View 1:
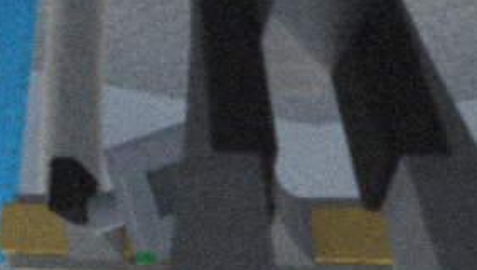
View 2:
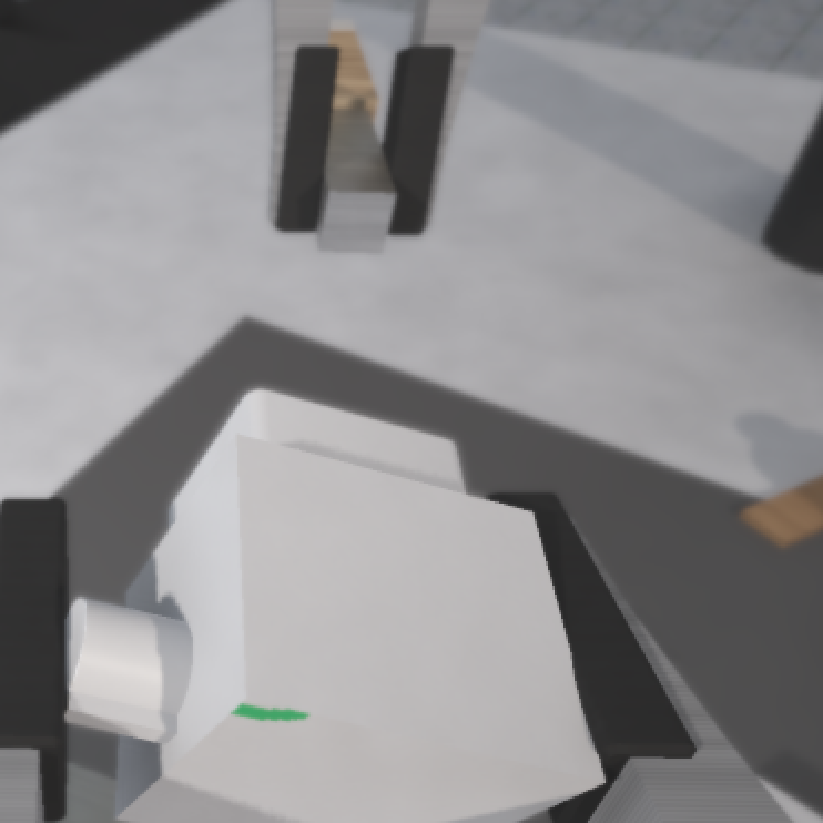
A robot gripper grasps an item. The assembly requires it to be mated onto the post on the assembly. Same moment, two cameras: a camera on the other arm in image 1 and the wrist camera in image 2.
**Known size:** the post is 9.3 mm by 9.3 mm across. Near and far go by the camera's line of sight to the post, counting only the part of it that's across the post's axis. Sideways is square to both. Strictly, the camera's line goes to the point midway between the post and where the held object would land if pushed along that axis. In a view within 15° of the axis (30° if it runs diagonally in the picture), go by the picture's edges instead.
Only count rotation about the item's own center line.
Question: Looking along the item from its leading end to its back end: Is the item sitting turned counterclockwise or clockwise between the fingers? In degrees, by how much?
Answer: Counterclockwise, 18°
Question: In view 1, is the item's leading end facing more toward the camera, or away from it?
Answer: Toward
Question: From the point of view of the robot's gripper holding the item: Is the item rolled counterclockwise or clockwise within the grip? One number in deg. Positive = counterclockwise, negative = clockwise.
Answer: -18
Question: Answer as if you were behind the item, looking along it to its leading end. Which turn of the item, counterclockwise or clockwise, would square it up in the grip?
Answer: Counterclockwise
